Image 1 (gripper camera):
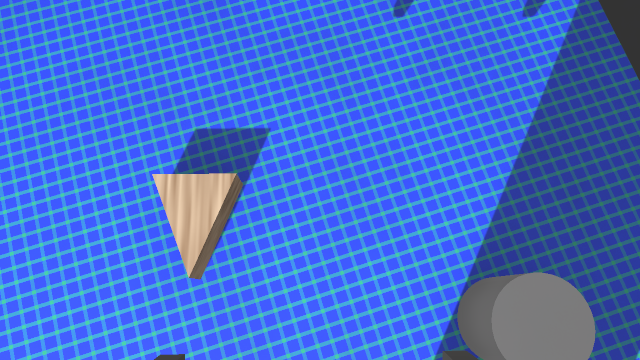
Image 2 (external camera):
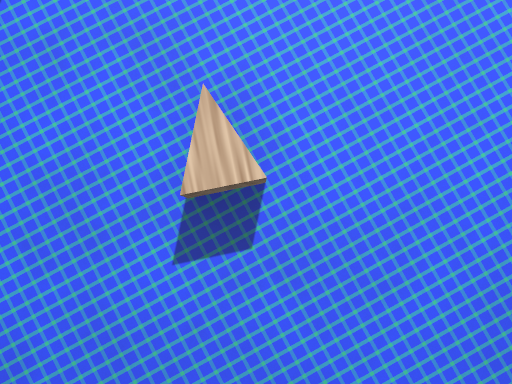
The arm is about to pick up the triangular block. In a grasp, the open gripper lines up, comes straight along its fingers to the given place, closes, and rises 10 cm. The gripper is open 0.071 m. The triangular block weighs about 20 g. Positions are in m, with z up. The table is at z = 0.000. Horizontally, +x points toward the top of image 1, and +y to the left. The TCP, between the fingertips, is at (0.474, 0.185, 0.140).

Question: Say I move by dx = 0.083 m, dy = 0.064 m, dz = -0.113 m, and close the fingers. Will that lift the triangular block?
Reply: No

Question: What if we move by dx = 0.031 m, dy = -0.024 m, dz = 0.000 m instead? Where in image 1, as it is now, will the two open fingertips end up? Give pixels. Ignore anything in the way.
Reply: (275, 246) and (517, 244)

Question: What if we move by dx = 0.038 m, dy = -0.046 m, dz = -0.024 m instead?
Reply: (344, 234) and (549, 232)

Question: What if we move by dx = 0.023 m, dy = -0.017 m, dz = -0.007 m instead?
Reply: (252, 278) and (487, 275)

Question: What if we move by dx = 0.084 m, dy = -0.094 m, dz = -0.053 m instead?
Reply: (452, 135) and (617, 134)
